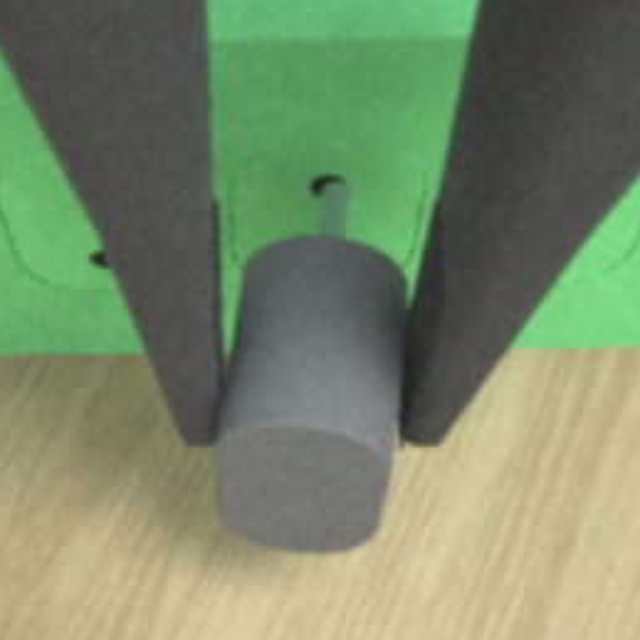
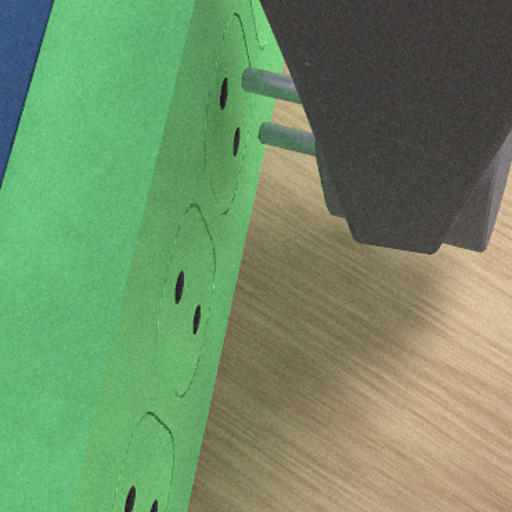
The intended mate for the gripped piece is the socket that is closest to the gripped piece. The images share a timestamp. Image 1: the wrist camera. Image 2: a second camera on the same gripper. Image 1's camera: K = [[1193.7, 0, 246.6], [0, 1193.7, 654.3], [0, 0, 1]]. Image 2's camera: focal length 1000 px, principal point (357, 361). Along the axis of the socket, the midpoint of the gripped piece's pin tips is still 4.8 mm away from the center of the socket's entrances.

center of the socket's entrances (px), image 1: (325, 223)
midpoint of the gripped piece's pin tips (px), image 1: (332, 230)
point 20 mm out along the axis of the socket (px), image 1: (327, 329)
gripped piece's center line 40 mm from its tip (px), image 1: (306, 446)
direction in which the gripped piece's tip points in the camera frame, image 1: [0.12, -0.93, 0.33]
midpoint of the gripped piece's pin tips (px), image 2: (253, 106)
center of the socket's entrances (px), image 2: (230, 118)
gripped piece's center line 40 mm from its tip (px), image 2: (459, 155)
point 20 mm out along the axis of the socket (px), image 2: (332, 134)
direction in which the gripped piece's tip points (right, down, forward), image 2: [-0.95, -0.26, 0.14]
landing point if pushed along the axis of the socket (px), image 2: (228, 102)
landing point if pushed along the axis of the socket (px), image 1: (331, 205)
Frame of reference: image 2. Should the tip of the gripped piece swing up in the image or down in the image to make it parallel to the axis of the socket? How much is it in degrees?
down, 4.3°
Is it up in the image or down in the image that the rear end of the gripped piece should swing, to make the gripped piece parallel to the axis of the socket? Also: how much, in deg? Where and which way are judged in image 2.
up, 4.3°
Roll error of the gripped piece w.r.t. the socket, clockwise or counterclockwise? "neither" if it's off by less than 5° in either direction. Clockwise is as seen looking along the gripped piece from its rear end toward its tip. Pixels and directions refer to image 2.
neither
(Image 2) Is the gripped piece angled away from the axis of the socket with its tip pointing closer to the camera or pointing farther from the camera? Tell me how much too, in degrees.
farther, 6.8°
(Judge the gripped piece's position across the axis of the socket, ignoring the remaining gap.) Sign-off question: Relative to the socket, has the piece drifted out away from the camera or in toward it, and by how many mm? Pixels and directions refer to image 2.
In toward the camera, 3.8 mm
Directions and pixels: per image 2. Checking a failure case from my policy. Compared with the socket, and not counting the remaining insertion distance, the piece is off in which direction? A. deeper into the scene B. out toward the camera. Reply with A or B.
B
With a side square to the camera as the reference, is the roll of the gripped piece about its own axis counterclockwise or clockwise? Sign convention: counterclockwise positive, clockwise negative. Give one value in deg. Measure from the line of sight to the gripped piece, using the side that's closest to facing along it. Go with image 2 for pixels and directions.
-27.8
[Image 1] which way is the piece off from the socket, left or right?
right
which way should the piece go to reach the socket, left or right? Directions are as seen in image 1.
left
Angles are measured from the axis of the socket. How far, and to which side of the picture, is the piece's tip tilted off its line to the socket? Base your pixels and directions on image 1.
6.7° to the right
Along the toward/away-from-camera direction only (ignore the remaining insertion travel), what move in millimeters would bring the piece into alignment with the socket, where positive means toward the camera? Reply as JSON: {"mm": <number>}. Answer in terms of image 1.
{"mm": -4.7}
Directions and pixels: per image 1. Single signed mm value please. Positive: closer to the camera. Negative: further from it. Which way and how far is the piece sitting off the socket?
4.7
